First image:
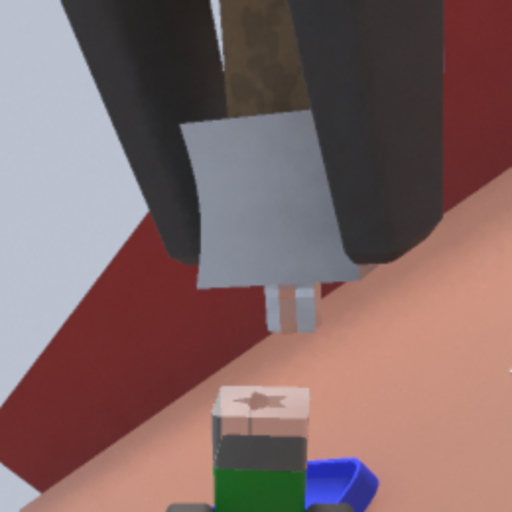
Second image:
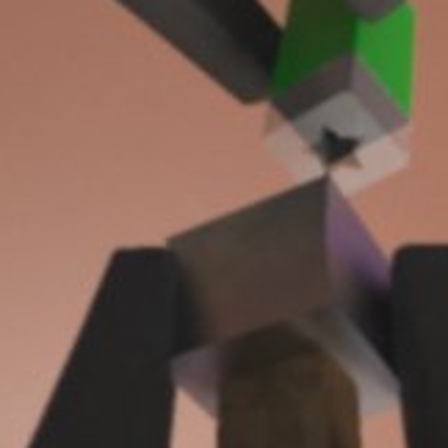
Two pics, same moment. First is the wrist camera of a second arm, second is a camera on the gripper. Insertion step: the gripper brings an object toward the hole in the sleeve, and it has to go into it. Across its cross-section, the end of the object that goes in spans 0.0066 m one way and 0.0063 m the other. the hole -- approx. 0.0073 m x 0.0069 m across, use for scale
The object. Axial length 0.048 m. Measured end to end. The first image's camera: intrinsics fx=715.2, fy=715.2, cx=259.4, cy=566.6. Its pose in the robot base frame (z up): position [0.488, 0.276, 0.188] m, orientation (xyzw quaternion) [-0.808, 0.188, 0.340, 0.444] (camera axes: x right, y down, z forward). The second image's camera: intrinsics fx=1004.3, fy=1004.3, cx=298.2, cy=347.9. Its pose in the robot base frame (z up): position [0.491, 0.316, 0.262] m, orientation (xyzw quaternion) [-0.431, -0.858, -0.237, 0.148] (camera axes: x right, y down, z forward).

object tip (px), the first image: (295, 330)
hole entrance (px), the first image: (262, 401)
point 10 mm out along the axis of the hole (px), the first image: (263, 321)
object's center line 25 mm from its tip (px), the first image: (284, 80)
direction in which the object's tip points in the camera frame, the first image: [0.07, 0.89, 0.45]
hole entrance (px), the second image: (334, 152)
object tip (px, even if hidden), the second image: (286, 217)
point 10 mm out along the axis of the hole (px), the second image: (327, 215)
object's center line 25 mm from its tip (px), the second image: (288, 418)
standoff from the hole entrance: 10 mm
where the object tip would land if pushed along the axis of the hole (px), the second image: (295, 156)
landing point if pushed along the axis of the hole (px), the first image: (293, 406)

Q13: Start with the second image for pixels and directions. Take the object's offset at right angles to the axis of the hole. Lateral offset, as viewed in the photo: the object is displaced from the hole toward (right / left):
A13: Left

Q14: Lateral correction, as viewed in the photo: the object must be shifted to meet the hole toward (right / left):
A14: Right

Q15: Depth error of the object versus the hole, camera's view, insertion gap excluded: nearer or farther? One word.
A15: farther

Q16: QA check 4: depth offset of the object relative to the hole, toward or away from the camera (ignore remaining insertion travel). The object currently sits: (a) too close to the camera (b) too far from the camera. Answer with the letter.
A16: b

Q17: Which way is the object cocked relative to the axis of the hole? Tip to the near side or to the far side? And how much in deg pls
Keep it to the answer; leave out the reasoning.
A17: near side, 1 deg

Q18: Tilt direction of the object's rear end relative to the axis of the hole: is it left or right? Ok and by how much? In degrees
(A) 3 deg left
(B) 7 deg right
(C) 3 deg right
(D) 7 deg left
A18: B

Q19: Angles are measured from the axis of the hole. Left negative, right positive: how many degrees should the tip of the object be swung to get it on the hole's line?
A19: 7°

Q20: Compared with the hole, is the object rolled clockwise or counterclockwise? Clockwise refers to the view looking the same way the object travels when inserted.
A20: clockwise

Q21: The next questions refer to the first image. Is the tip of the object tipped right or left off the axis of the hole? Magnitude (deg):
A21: right, 4 deg

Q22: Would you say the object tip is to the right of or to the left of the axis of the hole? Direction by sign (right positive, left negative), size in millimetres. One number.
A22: 4

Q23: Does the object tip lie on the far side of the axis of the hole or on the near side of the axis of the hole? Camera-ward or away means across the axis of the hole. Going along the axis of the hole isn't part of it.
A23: near side

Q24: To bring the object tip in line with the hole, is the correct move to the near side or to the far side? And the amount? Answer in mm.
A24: far side, 2 mm
